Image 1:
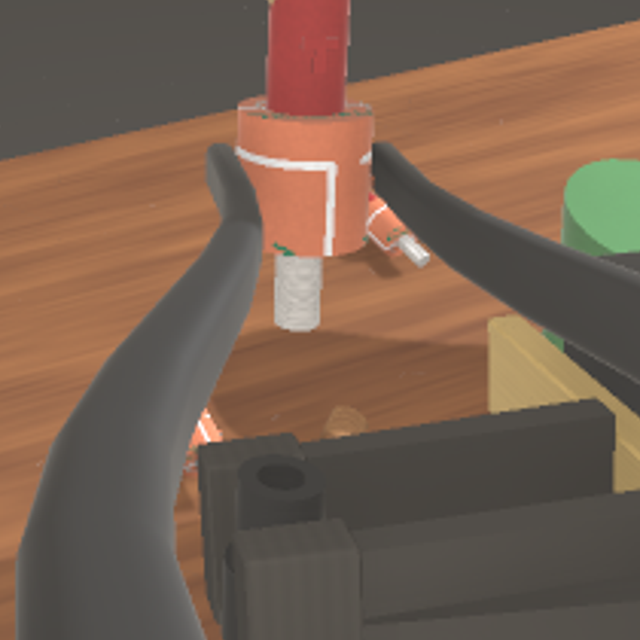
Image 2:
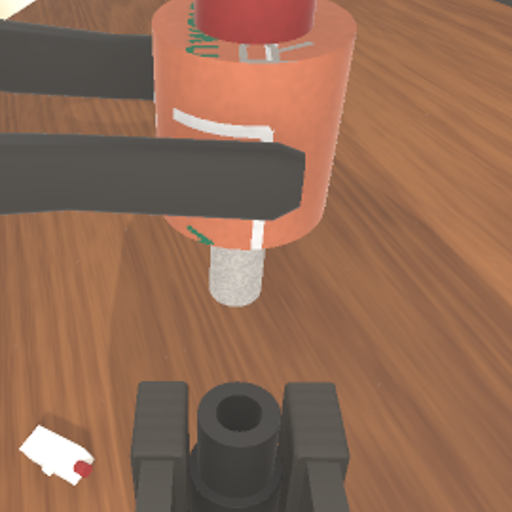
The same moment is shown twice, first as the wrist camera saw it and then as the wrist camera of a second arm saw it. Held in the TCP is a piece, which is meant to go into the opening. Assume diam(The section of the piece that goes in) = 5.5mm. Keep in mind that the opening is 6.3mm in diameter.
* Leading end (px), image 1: (296, 322)
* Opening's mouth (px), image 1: (281, 476)
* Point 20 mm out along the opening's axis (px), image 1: (287, 333)
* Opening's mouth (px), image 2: (239, 412)
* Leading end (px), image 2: (234, 290)
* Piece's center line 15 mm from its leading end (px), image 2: (243, 164)
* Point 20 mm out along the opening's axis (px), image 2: (246, 301)
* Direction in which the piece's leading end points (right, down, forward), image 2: [0.00, 0.68, 0.74]
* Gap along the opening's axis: 22.1 mm
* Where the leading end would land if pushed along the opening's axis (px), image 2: (228, 416)
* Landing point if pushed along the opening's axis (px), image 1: (289, 482)
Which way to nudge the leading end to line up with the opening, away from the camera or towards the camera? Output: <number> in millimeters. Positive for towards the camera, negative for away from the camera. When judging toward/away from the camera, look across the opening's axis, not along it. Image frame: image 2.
-0.7
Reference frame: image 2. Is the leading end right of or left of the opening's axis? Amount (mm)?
1.4 mm left
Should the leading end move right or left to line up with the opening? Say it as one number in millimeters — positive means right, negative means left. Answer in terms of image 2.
1.4
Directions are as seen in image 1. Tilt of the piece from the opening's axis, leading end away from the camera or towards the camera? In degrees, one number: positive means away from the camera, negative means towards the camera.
-1
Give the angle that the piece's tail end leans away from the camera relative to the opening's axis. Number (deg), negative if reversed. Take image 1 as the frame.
1
